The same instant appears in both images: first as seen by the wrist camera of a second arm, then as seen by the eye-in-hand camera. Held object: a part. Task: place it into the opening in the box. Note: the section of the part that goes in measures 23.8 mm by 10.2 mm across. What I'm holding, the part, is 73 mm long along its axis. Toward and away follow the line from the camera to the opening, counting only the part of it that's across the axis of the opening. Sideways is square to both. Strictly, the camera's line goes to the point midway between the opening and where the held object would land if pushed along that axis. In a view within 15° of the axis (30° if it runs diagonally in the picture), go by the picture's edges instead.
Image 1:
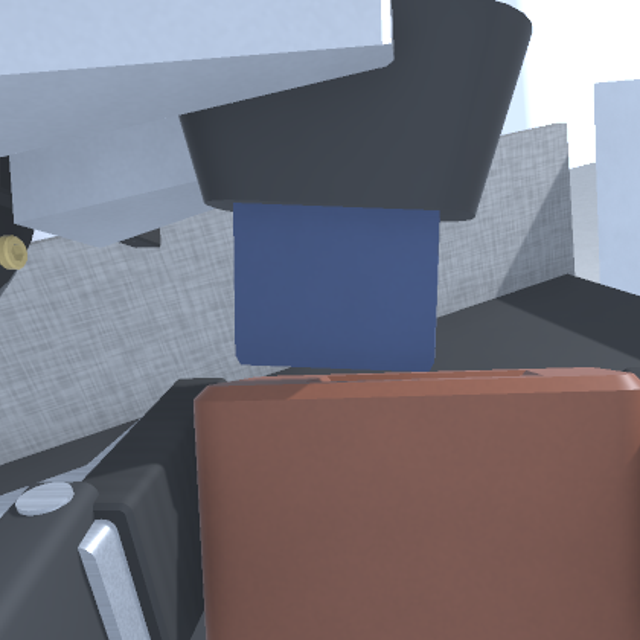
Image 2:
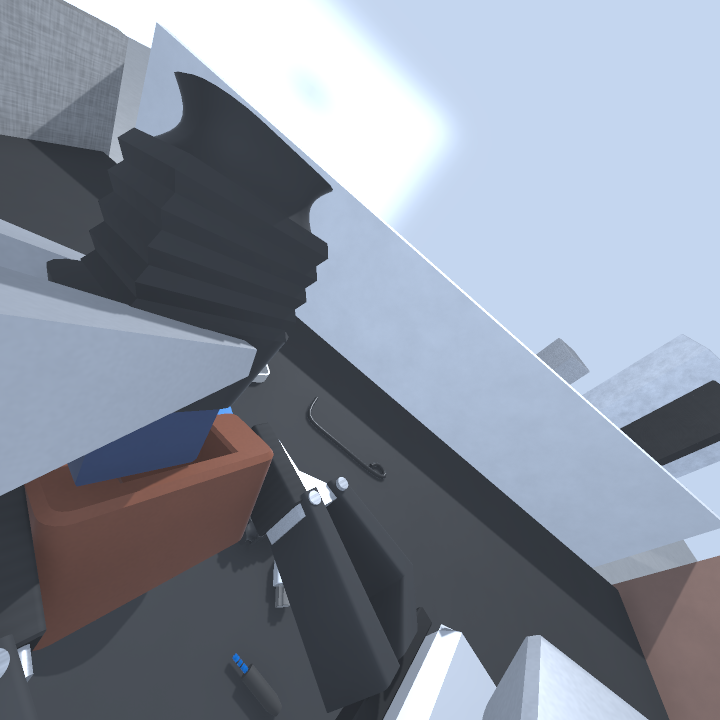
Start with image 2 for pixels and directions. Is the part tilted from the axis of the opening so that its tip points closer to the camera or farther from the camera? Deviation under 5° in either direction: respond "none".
none

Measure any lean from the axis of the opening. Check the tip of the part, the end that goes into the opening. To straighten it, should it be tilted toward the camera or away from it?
Toward the camera
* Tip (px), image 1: (341, 363)
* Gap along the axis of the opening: 2.0 mm
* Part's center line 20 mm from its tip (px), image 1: (343, 202)

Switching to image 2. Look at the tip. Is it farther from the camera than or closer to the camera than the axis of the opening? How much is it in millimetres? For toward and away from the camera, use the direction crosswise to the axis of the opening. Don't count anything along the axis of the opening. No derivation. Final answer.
7.7 mm closer

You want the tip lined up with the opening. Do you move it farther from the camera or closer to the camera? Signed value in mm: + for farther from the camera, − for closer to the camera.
7.7
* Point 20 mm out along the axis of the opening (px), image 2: (194, 381)
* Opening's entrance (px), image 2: (174, 447)
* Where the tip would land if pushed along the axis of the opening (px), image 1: (342, 378)
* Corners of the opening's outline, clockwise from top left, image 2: (103, 443), (210, 425), (233, 450), (124, 479)
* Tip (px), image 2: (134, 457)

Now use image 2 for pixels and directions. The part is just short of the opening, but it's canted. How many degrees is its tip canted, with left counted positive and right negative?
+6°

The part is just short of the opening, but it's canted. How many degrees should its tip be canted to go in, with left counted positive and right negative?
-6°
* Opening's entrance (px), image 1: (424, 375)
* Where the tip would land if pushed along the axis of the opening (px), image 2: (132, 464)
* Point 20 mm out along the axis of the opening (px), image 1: (420, 222)

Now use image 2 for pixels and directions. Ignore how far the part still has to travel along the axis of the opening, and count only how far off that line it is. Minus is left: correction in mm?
7.8 mm

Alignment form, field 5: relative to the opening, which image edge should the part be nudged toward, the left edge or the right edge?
Right edge
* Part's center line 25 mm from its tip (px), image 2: (172, 366)

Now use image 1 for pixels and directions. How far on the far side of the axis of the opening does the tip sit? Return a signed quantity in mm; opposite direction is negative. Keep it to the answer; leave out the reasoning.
-1.8

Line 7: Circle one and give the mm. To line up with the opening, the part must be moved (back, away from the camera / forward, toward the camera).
Back, away from the camera, 1.8 mm
